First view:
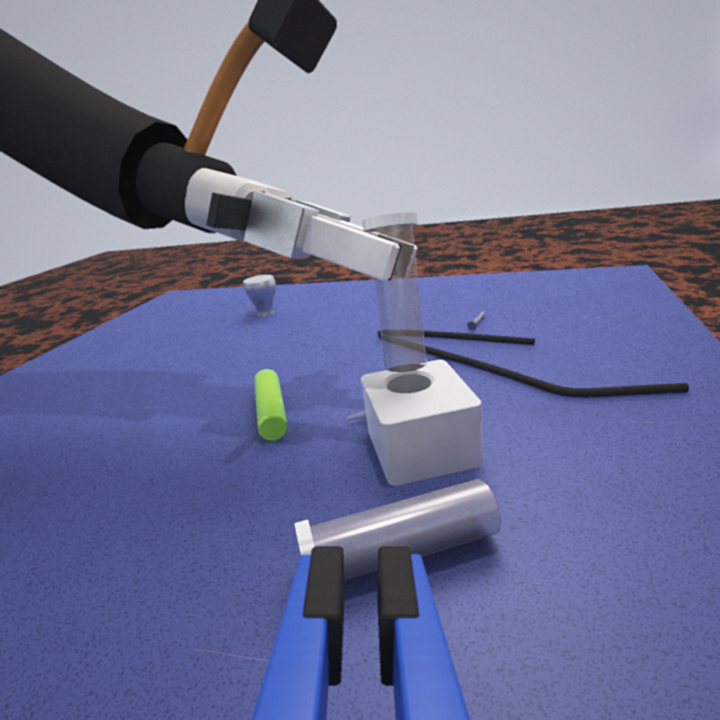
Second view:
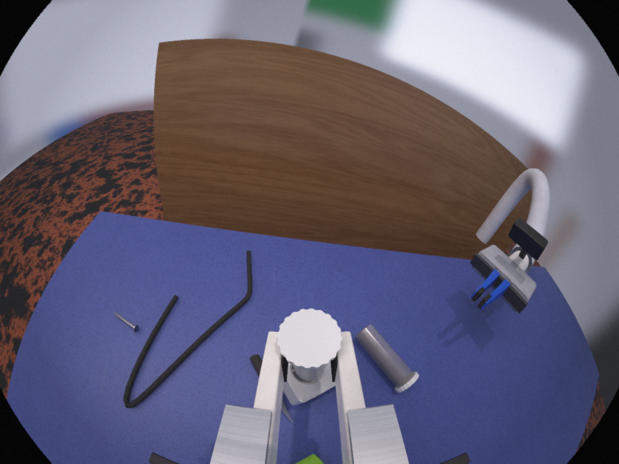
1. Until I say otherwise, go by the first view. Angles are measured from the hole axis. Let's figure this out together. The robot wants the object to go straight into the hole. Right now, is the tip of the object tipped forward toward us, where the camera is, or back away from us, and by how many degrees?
Forward toward us, 14 degrees.

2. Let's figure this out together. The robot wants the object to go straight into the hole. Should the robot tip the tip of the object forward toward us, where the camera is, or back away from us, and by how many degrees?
Back away from us, 14 degrees.

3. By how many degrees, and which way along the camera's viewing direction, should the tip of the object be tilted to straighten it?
14° away from the camera
